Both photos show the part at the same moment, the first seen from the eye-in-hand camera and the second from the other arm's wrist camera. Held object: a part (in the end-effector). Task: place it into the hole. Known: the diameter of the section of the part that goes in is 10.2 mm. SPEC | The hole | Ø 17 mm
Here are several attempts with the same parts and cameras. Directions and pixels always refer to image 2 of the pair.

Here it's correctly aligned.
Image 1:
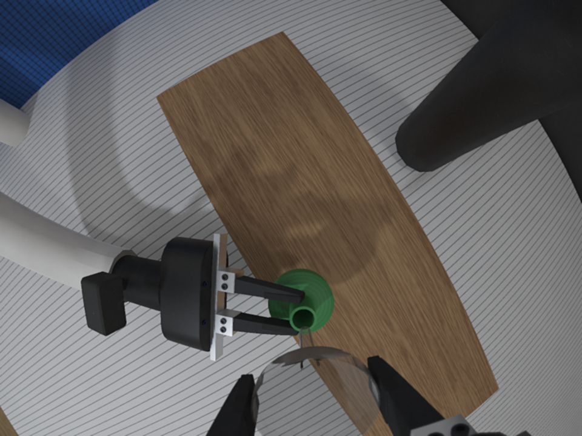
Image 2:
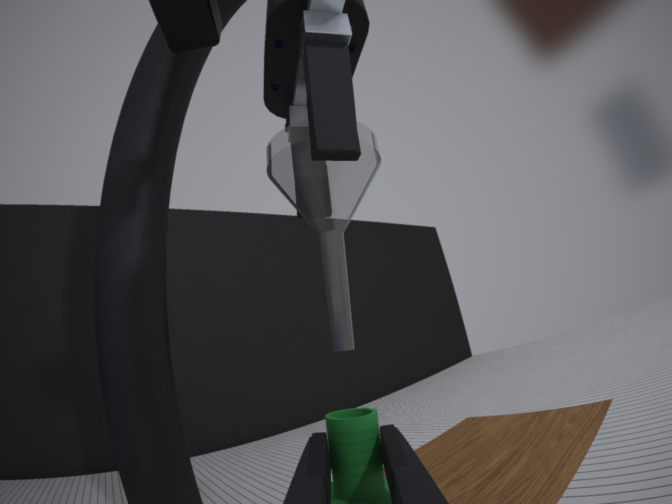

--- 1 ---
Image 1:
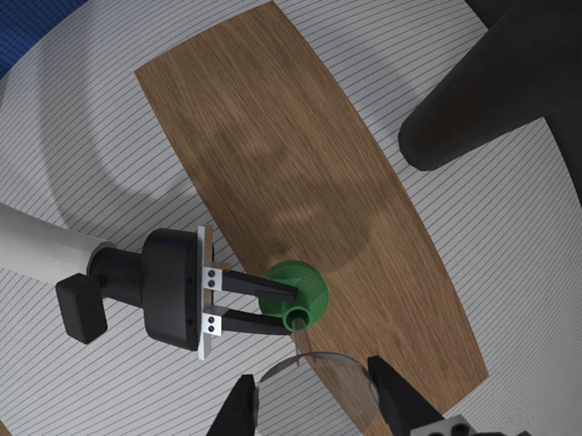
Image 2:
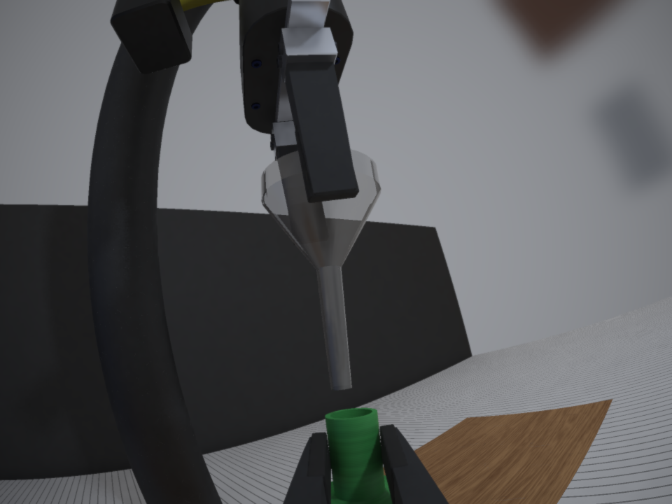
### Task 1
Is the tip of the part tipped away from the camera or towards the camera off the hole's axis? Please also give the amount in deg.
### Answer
0°

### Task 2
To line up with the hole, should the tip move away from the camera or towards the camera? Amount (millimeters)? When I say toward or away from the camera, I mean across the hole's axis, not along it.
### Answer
away, 1 mm

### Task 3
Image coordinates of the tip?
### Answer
(341, 388)

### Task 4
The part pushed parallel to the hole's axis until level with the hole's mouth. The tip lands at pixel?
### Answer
(344, 414)

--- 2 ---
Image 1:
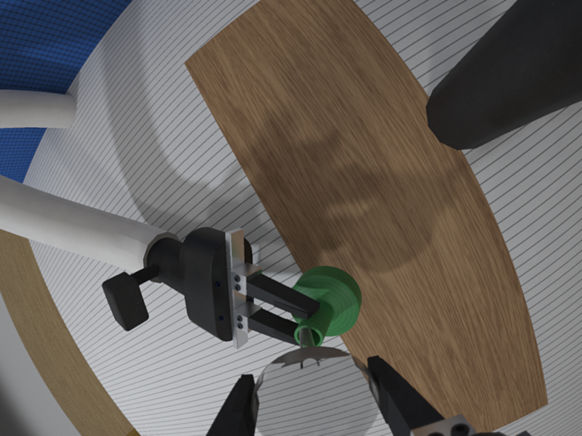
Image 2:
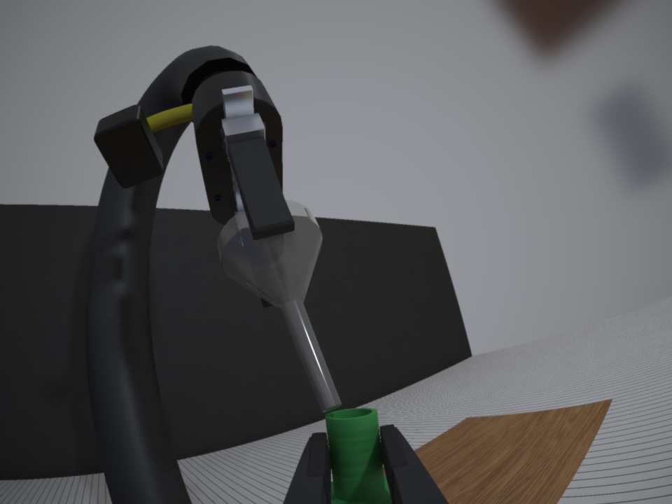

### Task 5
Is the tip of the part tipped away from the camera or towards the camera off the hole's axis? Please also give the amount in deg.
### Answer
towards, 20°

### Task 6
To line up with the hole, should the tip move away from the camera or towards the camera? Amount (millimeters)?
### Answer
away, 2 mm

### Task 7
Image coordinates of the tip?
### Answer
(332, 408)

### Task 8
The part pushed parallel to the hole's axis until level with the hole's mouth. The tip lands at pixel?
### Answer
(333, 416)
